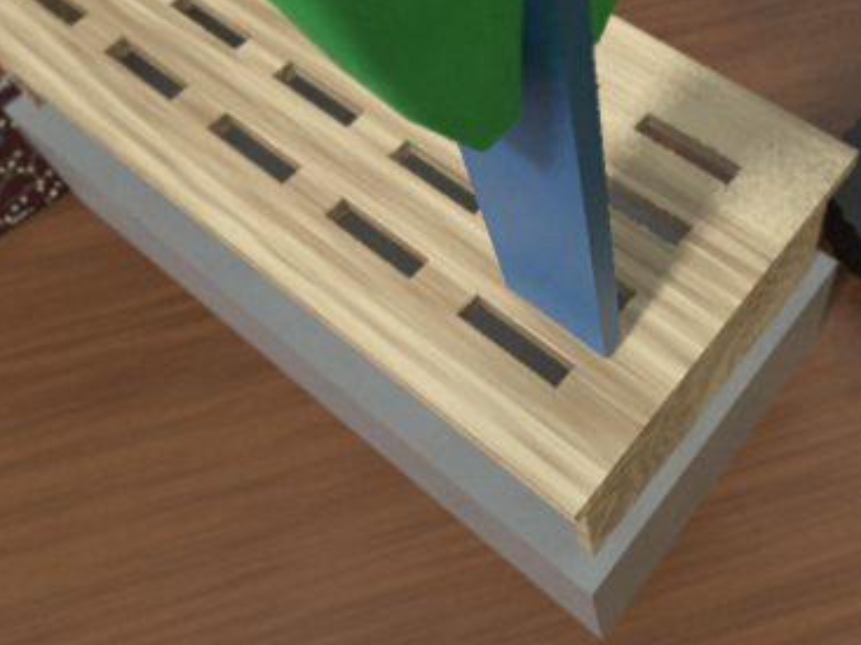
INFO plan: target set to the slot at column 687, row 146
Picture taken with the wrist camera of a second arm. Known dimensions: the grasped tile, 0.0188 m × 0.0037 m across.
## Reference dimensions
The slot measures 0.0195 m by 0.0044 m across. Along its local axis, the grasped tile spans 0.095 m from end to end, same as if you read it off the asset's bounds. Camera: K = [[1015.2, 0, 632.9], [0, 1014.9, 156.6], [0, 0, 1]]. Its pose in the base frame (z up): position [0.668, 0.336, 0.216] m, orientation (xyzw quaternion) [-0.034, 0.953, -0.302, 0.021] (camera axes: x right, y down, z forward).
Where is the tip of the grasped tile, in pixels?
[563, 313]

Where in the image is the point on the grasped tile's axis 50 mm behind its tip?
[525, 147]

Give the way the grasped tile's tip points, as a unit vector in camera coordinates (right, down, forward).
[0.02, 0.48, 0.88]

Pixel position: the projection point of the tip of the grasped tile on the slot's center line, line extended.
[687, 136]

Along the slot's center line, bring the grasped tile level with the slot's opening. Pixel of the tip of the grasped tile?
[564, 322]

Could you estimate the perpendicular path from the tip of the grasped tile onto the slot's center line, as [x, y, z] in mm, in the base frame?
[-16.9, -33.7, 0.0]

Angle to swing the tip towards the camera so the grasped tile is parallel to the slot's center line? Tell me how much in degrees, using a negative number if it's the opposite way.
6

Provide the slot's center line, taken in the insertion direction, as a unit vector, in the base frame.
[0.00, 0.00, -1.00]

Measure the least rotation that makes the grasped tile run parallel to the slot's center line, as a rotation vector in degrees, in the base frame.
[6, 1, 0]

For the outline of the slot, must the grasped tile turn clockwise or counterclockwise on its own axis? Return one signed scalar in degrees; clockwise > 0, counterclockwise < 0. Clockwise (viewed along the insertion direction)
0

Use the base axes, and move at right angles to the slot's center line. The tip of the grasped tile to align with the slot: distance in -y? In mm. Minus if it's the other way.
33.7

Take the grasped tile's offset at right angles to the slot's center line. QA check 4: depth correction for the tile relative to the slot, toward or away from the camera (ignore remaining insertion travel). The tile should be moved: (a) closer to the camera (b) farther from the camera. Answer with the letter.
b

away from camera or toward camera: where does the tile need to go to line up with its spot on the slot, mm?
away from camera, 31.5 mm
